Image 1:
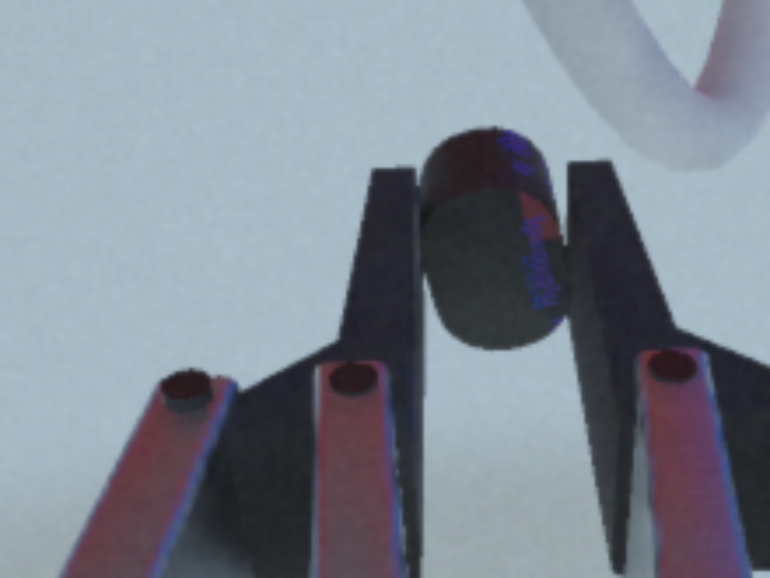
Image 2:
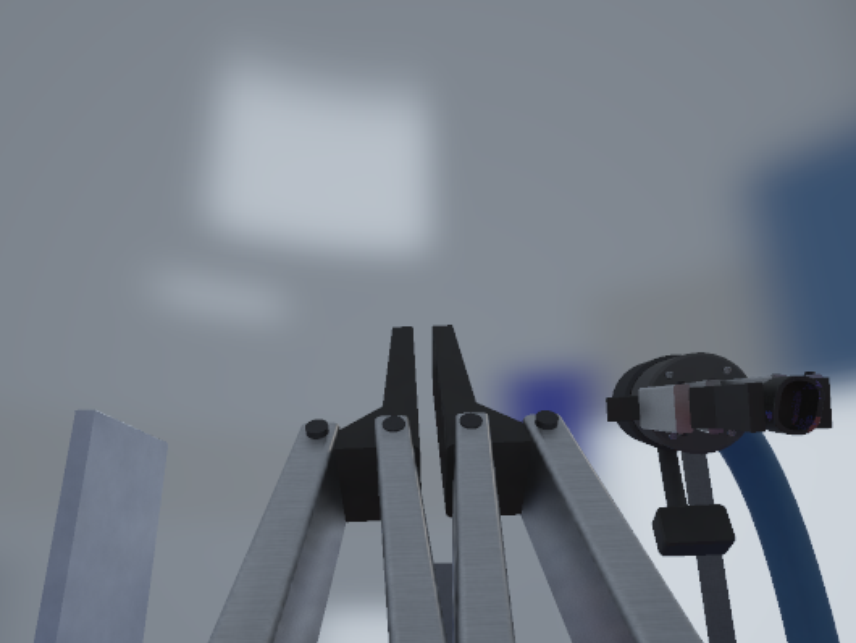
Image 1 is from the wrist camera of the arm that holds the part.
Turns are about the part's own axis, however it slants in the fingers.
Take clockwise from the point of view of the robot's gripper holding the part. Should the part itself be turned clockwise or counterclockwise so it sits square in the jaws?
Clockwise
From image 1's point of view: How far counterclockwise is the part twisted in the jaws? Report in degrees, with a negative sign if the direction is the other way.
+12
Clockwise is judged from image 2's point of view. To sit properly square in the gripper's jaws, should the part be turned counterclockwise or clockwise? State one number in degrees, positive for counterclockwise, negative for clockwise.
+12
